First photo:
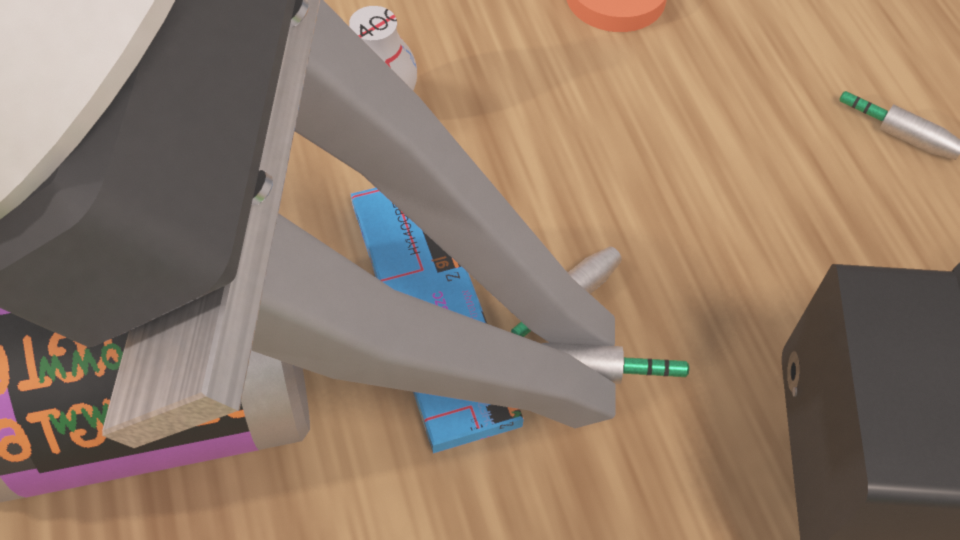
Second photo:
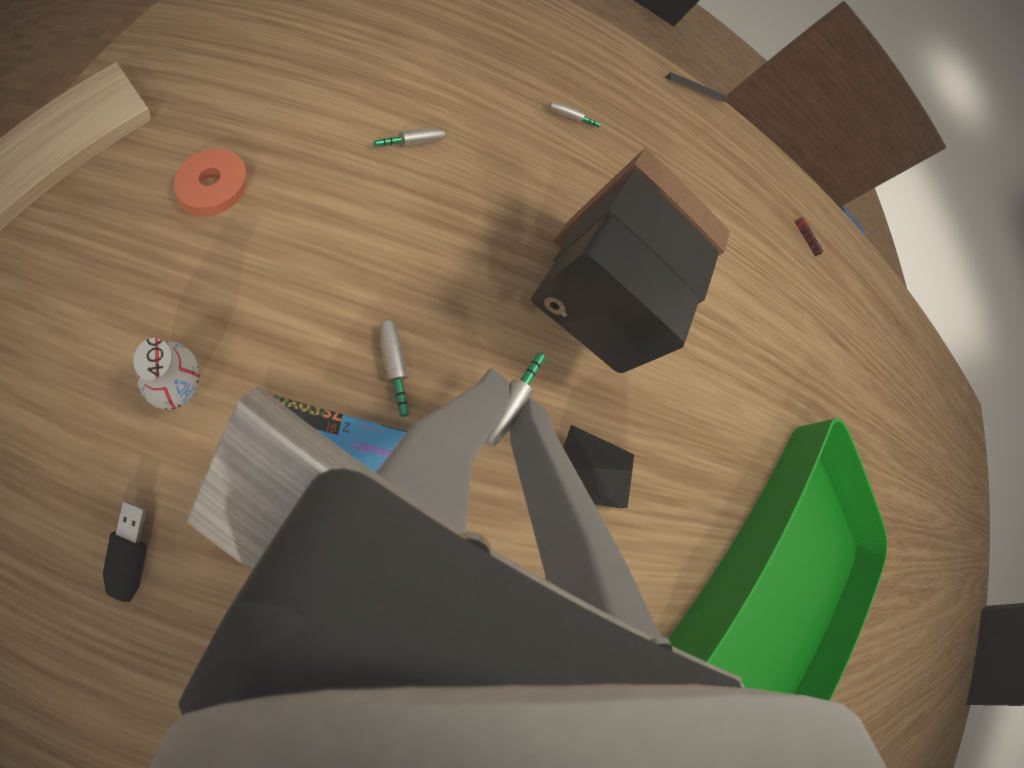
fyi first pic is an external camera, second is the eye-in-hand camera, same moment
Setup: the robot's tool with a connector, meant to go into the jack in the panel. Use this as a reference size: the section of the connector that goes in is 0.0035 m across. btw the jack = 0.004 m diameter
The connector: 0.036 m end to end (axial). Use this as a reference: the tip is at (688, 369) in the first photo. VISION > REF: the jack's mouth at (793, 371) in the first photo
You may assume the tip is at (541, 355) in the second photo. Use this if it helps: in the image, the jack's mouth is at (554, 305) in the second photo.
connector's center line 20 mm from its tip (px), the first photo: (592, 363)
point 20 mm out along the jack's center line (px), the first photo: (700, 365)
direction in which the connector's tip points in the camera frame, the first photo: [1.00, 0.06, -0.05]
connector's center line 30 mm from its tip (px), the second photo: (497, 426)
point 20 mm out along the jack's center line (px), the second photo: (530, 344)
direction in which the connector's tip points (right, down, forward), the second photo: [0.49, -0.77, 0.41]
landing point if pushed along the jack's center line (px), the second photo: (569, 307)
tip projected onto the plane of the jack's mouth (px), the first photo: (802, 376)
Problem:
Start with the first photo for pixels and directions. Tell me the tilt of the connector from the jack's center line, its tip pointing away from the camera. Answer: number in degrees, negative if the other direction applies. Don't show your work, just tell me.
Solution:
-2
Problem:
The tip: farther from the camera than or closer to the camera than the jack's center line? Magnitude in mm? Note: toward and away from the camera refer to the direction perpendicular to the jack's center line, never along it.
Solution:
closer, 6.4 mm
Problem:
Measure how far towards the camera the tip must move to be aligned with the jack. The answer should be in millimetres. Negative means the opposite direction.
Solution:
-6.4
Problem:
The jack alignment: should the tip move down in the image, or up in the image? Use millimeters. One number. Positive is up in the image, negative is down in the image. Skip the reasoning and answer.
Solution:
1.0
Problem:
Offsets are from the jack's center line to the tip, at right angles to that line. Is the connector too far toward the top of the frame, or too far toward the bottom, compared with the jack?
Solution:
Too far toward the bottom
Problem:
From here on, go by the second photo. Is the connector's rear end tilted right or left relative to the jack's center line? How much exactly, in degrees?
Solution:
left, 1°
